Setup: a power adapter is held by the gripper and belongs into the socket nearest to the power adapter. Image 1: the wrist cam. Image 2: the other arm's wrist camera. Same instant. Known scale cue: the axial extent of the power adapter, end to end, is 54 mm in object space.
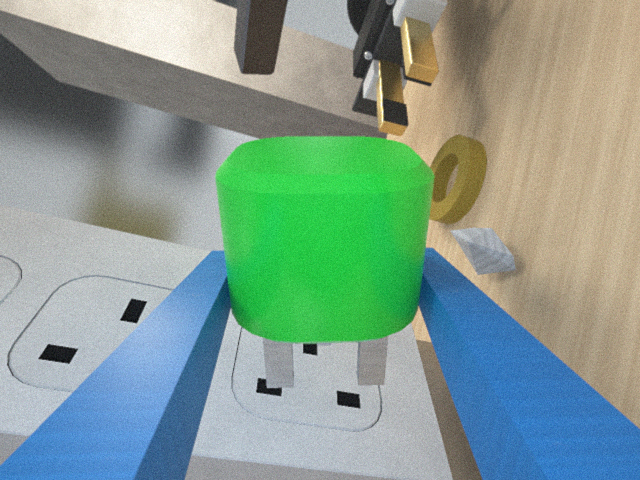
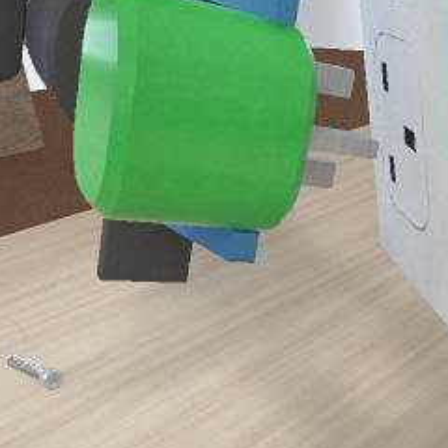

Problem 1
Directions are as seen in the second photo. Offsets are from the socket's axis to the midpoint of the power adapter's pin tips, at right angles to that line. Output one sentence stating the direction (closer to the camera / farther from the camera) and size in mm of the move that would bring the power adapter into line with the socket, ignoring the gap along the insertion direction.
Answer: Move it 4 mm closer to the camera.
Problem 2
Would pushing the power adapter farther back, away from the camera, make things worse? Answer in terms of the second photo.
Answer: Yes
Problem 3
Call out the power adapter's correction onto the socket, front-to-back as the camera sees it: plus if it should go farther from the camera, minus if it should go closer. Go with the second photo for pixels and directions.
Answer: -4 mm
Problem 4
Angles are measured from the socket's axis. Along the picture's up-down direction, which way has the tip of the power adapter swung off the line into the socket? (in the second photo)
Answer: Downward
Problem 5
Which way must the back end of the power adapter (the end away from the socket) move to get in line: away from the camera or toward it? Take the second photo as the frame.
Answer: Away from the camera
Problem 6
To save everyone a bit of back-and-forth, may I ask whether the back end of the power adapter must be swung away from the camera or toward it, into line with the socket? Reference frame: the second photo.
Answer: Away
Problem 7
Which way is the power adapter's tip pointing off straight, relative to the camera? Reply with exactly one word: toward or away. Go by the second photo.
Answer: away
